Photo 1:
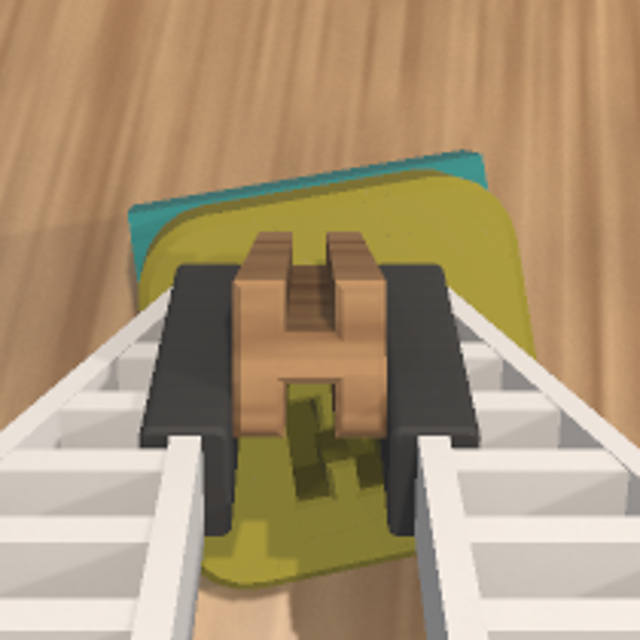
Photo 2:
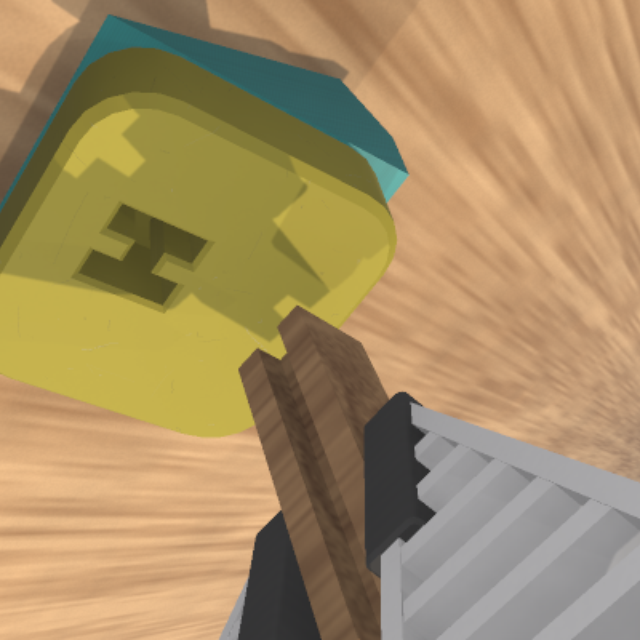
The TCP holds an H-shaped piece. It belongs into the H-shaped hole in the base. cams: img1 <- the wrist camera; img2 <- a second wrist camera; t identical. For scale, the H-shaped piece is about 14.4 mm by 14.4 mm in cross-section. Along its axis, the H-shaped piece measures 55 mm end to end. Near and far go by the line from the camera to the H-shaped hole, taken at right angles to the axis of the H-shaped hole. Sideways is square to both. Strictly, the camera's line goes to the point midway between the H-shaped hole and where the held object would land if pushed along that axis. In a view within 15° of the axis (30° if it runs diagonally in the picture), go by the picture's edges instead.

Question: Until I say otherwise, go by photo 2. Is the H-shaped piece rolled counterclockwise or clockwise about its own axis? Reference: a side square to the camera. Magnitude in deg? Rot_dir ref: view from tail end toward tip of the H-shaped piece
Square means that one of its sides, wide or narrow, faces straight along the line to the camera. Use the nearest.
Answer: Counterclockwise, 31 degrees

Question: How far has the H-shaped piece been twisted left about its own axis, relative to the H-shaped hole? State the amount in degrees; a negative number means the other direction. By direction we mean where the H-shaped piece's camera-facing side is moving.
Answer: -9

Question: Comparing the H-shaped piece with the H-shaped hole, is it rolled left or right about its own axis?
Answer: Right

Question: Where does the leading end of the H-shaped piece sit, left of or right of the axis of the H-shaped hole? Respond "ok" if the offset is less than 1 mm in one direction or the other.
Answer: Right

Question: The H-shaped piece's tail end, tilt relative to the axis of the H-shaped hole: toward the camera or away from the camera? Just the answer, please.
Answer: Toward

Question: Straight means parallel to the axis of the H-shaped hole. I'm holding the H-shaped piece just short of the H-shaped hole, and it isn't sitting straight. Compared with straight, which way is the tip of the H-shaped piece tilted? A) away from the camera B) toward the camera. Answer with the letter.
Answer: A

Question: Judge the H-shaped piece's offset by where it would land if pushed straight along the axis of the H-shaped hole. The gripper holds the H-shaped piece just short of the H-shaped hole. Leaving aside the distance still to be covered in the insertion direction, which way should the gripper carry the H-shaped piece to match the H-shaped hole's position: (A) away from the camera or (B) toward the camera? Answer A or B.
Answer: B

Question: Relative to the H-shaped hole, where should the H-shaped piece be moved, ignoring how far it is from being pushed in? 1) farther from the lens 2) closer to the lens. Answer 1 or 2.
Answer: 2

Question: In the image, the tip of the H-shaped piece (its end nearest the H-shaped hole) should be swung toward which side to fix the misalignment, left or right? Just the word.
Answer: right

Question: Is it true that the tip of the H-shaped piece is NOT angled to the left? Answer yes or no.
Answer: no

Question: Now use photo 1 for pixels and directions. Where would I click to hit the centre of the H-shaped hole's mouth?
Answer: (338, 446)

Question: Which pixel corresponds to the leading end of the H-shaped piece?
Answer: (309, 282)

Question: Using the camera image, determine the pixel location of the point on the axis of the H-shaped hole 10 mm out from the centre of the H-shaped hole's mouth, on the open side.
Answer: (348, 468)

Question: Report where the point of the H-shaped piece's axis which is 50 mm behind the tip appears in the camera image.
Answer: (309, 349)

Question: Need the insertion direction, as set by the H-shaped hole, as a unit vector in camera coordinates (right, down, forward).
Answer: [-0.12, 0.05, 0.99]

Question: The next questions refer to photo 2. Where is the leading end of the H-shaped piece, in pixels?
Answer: (299, 352)

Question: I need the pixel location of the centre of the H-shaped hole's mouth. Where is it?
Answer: (143, 259)

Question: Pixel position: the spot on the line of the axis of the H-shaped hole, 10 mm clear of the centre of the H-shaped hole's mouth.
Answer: (143, 300)

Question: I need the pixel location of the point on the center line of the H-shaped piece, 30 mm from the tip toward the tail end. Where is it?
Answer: (353, 488)

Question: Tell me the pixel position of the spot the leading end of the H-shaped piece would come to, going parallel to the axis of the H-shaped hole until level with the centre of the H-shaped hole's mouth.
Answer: (291, 313)

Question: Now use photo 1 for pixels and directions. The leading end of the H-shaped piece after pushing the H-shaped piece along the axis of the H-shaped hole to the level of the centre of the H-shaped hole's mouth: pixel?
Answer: (302, 270)

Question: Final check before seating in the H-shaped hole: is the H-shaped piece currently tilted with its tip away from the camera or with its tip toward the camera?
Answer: It is tilted with its tip 5° away from the camera.
